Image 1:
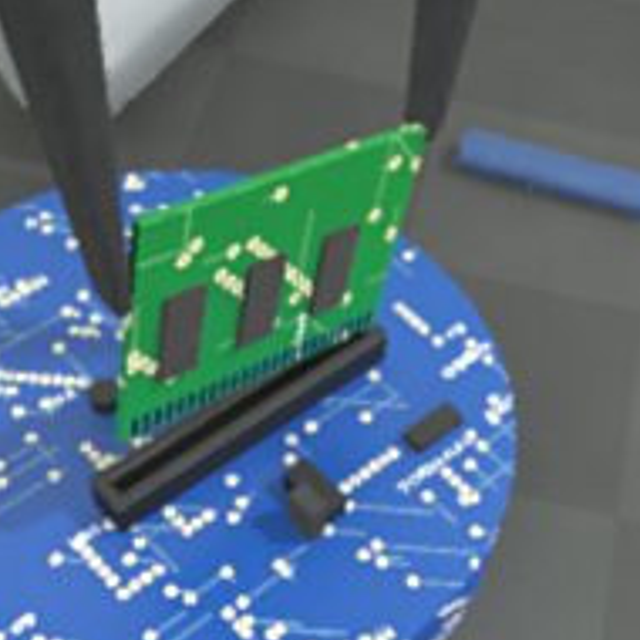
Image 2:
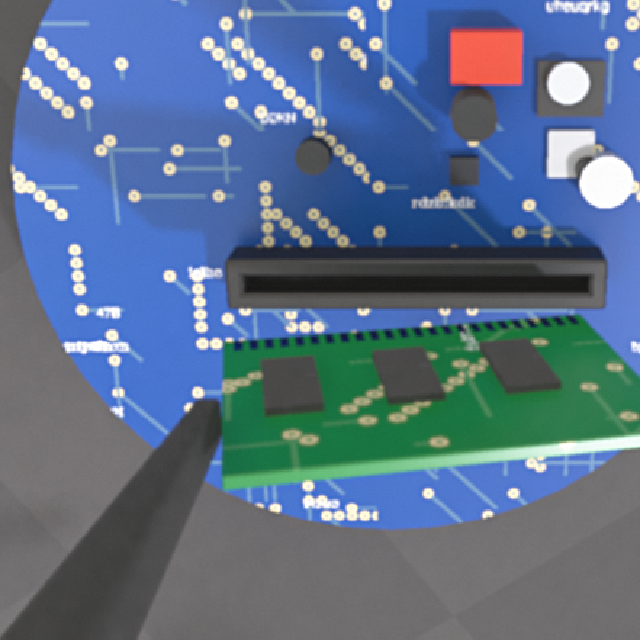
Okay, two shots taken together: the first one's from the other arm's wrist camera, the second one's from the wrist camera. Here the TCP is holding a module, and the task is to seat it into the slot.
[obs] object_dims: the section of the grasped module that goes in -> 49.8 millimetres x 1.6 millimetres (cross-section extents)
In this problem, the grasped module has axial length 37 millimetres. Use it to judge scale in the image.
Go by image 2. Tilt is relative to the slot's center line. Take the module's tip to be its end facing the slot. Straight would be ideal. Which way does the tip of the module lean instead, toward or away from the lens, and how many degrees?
Away from the lens, 2.8°
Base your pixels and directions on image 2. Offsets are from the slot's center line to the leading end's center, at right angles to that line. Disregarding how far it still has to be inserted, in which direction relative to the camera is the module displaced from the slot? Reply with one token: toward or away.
away
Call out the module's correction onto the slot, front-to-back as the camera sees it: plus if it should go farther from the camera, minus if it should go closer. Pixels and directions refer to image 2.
-3.2 mm
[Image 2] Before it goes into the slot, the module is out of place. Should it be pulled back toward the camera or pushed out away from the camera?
Pulled back
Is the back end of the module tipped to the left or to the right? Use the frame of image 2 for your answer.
right
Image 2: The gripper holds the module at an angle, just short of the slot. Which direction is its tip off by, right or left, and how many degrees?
Left, 11.6 degrees
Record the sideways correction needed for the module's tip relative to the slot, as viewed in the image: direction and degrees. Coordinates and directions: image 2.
Right, 11.6°
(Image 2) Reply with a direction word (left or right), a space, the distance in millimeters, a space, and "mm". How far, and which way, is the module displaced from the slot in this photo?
left 0.6 mm
